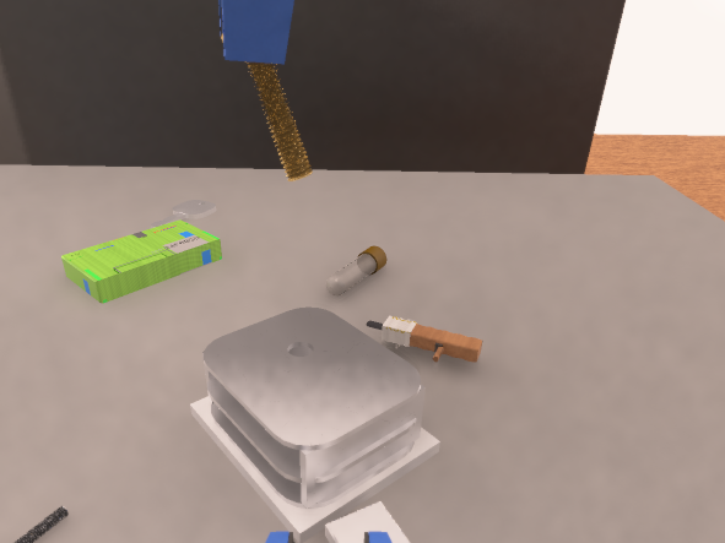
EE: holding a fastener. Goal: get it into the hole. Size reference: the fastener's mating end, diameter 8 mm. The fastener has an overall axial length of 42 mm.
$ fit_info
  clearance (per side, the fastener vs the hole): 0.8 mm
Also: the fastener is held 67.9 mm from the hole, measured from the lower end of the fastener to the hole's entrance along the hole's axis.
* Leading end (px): (300, 176)
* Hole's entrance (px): (300, 349)
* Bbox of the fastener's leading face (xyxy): [288, 172, 312, 181]
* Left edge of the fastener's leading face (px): (288, 181)
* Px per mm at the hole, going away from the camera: 1.6
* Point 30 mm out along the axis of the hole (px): (298, 276)
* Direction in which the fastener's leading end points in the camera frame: [0.32, 0.87, 0.37]
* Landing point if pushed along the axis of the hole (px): (305, 365)
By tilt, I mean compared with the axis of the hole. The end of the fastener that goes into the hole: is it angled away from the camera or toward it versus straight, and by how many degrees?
Toward the camera, 8°
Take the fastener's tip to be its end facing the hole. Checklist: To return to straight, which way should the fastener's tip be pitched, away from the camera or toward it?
The tip should be pitched 8° away from the camera.
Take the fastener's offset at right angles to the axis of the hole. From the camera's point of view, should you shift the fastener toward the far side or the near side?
The far side
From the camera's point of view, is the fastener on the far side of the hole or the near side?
The near side
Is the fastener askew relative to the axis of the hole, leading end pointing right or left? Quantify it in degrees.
Right, 18°
